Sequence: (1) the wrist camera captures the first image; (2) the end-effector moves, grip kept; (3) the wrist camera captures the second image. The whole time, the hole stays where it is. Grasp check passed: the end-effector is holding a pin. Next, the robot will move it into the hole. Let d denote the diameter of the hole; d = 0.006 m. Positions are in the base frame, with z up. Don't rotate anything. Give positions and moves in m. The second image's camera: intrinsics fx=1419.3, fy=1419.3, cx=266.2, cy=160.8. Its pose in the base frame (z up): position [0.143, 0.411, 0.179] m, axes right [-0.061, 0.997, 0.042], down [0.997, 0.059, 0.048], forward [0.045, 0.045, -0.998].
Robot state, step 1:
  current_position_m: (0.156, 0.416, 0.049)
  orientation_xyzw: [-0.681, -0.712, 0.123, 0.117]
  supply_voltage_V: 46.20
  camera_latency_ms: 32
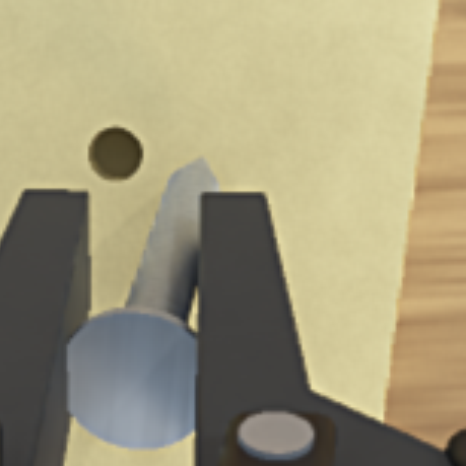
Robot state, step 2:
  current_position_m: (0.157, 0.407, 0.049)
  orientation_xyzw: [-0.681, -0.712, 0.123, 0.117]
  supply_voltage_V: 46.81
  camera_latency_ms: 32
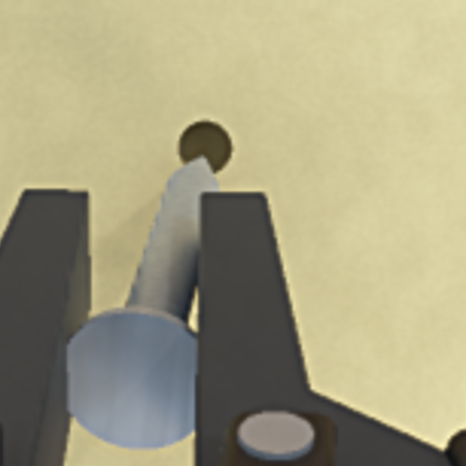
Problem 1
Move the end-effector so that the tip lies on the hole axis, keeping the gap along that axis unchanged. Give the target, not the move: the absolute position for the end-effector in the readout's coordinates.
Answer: (0.156, 0.407, 0.049)
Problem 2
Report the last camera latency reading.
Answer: 32 ms
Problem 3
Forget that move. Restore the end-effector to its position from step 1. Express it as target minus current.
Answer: (-0.001, 0.009, 0.000)
